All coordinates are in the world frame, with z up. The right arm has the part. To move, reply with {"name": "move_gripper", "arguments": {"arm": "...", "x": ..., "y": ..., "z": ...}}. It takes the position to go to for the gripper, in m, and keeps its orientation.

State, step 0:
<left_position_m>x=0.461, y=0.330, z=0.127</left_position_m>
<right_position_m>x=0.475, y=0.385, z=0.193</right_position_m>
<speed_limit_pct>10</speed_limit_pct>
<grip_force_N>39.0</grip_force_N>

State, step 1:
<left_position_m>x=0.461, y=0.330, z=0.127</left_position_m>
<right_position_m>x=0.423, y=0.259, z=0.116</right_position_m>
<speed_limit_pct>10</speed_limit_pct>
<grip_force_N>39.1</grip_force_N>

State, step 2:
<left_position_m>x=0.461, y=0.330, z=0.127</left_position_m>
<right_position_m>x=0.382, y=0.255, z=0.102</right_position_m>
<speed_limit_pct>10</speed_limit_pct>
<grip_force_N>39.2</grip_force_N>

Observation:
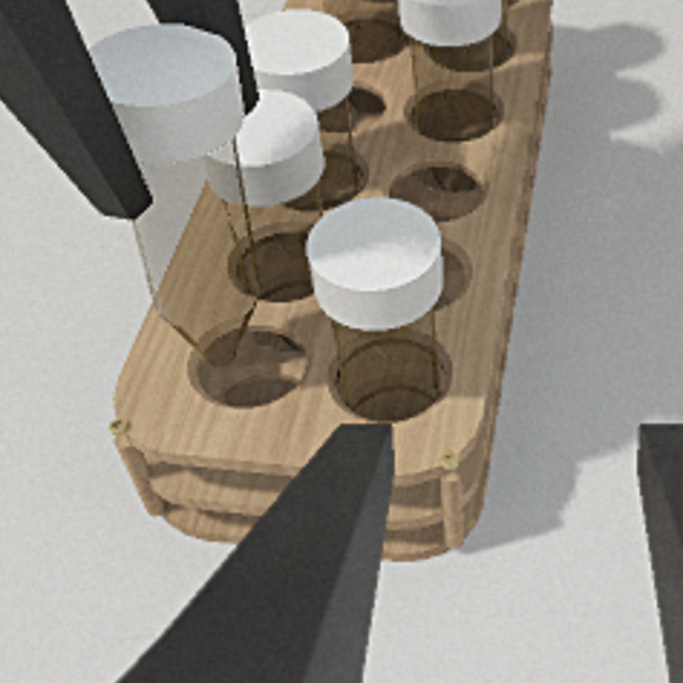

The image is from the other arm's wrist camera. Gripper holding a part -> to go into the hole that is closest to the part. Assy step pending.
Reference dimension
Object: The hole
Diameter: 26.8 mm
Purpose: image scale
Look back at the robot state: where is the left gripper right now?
x=0.461, y=0.330, z=0.127

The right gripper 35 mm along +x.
{"name": "move_gripper", "arguments": {"arm": "right", "x": 0.417, "y": 0.255, "z": 0.102}}

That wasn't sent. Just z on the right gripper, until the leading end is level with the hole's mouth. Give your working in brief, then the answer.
Now at x=0.382, y=0.255, z=0.102
Move by x=0.000, y=0.000, z=-0.006
x: 0.382 + 0.000 = 0.382
y: 0.255 + 0.000 = 0.255
z: 0.102 - 0.006 = 0.096
=> {"name": "move_gripper", "arguments": {"arm": "right", "x": 0.382, "y": 0.255, "z": 0.096}}
